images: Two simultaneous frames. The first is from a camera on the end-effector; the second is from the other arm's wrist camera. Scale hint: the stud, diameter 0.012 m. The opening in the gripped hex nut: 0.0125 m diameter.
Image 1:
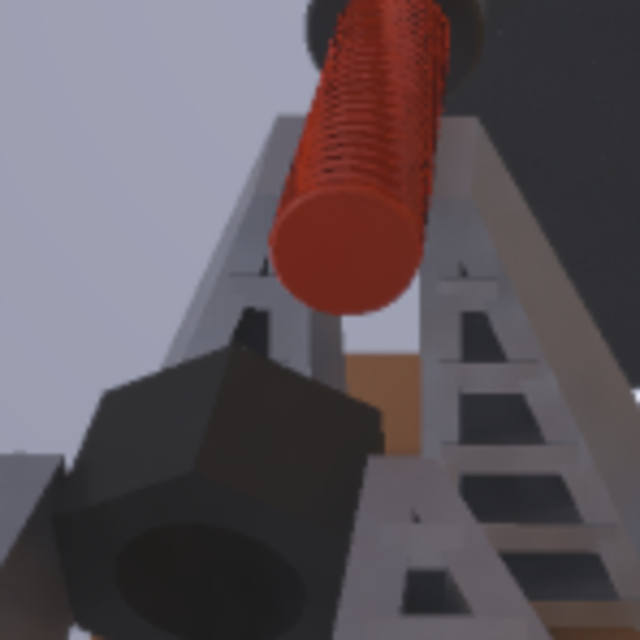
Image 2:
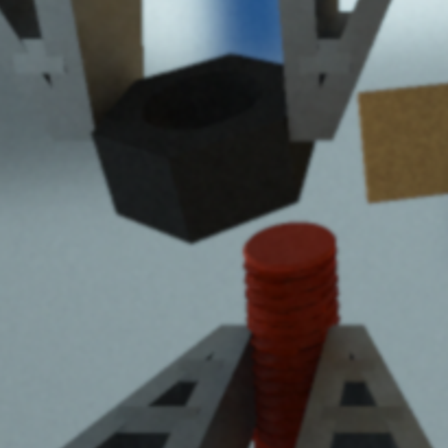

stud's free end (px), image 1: (344,254)
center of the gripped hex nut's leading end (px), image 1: (250,452)
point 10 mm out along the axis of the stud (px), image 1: (326,334)
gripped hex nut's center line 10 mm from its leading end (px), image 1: (211,584)
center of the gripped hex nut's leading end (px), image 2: (222,178)
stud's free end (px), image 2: (290,241)
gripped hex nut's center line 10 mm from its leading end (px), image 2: (204,100)
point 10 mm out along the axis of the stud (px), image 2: (286,166)
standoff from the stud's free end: 12 mm
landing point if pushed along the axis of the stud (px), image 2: (228,277)
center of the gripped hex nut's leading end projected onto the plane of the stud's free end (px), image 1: (279,345)
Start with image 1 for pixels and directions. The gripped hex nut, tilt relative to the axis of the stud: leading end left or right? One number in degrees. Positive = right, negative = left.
1
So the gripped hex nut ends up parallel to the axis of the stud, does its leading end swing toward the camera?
no
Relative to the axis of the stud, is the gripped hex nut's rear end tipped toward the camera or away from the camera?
away
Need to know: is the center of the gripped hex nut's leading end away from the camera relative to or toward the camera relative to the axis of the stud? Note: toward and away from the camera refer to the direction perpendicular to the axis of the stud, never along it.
away
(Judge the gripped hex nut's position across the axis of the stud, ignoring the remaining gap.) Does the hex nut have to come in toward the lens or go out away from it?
in
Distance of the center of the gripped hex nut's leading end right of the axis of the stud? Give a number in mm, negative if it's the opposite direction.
-3
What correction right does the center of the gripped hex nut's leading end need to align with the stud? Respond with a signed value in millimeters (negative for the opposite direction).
3
